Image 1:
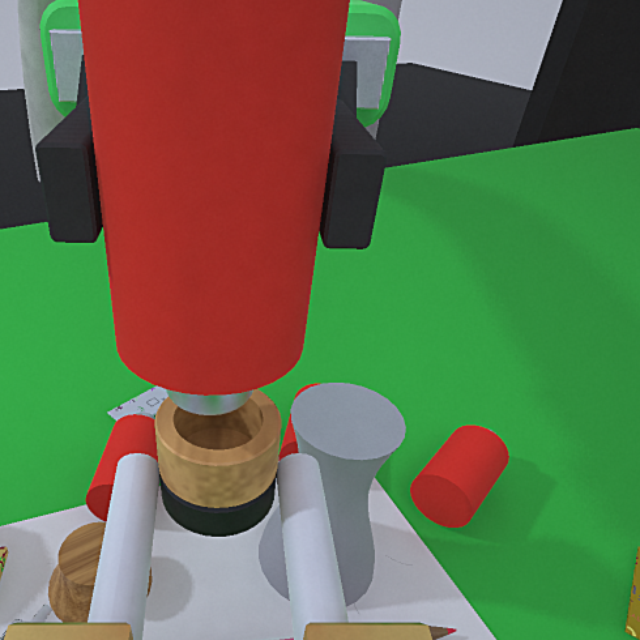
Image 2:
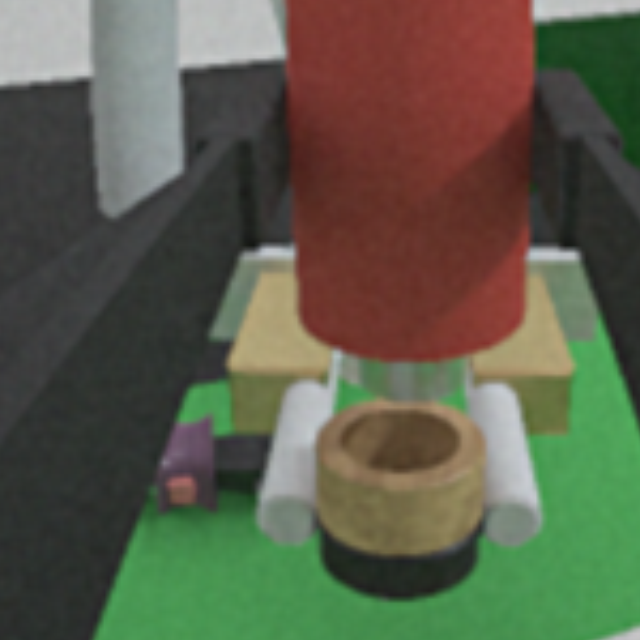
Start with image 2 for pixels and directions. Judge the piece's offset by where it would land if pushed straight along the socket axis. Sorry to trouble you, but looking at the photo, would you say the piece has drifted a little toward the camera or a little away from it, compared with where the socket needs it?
away
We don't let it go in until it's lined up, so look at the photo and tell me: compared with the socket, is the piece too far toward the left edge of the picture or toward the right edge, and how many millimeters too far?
Toward the right edge, 1.7 mm
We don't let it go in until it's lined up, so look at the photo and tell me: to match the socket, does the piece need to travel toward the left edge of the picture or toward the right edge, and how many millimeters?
Toward the left edge, 1.7 mm
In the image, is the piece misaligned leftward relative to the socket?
No
